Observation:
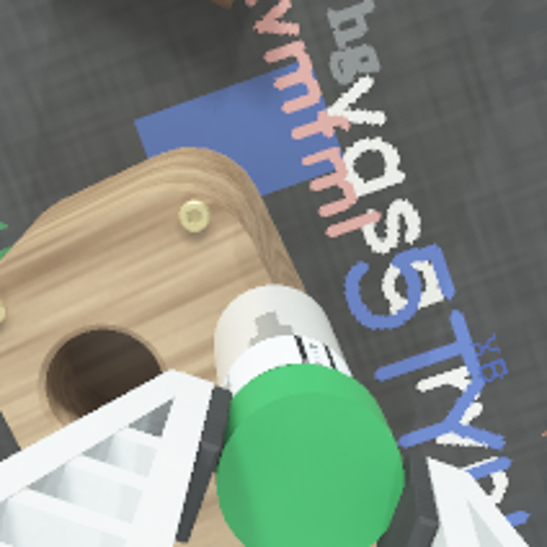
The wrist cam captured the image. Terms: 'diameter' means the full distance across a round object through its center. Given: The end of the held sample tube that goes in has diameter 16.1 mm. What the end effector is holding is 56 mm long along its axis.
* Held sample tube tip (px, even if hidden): (272, 341)
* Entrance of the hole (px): (104, 389)
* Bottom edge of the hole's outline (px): (106, 445)
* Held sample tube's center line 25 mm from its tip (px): (287, 395)
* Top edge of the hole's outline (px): (102, 331)
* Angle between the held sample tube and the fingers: 6°
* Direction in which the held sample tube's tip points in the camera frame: [-0.10, -0.28, 0.95]
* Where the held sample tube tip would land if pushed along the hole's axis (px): (273, 331)
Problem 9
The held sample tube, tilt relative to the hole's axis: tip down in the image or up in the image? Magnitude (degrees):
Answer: 2° up
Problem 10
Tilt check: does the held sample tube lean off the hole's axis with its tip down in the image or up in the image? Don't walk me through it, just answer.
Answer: Up
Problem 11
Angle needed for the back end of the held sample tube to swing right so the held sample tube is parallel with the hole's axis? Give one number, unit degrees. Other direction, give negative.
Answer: -4
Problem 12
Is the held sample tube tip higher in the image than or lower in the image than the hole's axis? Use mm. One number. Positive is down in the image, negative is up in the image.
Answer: -8
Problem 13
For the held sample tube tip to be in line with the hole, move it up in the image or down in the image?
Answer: Down
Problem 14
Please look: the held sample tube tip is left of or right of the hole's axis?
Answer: Right
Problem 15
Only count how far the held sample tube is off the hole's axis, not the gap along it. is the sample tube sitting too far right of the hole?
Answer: yes
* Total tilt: 5°
